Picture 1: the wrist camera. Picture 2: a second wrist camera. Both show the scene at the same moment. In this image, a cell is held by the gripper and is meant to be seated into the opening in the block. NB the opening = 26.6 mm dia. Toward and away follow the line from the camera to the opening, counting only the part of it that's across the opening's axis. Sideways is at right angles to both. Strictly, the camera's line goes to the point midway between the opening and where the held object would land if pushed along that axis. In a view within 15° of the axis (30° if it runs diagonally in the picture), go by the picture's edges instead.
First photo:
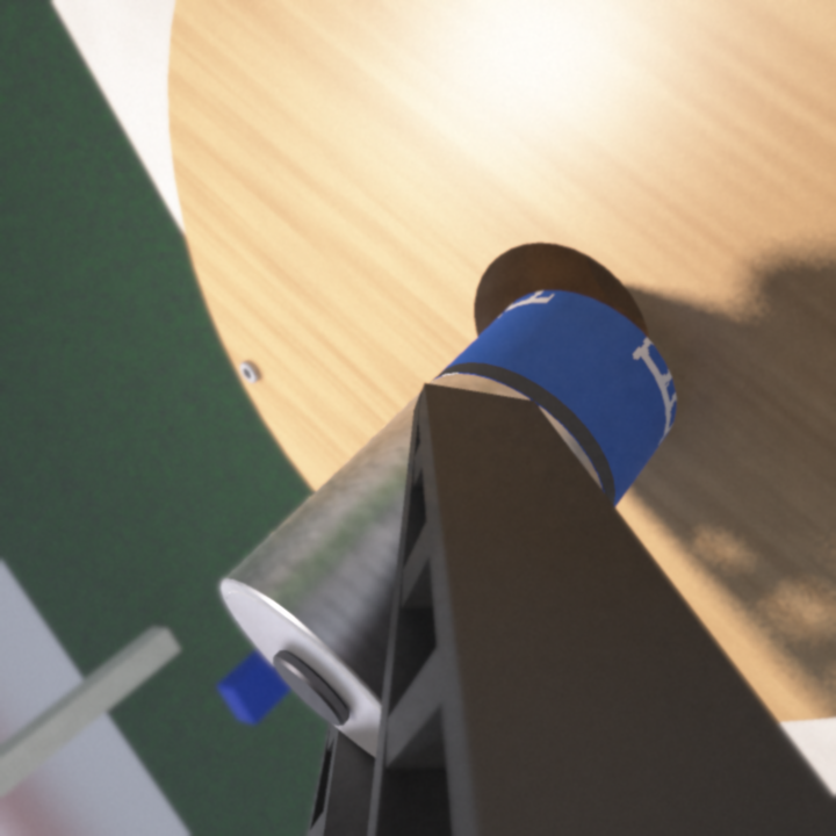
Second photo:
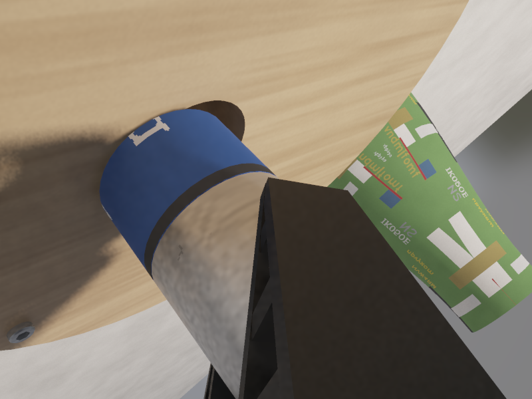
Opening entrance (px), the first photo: (555, 338)
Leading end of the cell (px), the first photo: (581, 376)
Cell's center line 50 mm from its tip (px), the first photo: (315, 682)
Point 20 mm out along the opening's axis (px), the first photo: (467, 413)
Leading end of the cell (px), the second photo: (167, 170)
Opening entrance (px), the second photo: (188, 156)
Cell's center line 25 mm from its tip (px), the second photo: (248, 265)
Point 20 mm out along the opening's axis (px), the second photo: (252, 233)
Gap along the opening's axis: 1.8 mm
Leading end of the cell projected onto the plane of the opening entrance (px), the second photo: (162, 163)
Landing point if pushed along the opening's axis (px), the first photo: (587, 369)
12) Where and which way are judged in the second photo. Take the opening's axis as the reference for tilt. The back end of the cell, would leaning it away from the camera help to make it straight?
Yes
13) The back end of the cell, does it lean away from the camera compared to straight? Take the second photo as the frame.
No
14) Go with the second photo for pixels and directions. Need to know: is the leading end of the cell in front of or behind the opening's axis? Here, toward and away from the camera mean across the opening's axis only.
In front
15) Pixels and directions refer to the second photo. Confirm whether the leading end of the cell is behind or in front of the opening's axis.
In front
